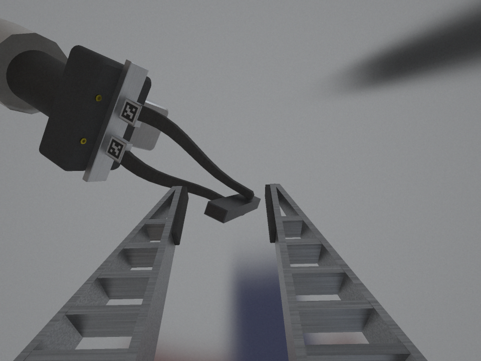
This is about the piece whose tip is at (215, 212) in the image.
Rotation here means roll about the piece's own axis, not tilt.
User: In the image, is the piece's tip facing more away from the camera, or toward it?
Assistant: Toward
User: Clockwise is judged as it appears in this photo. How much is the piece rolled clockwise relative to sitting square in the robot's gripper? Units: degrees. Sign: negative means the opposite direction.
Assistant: -7
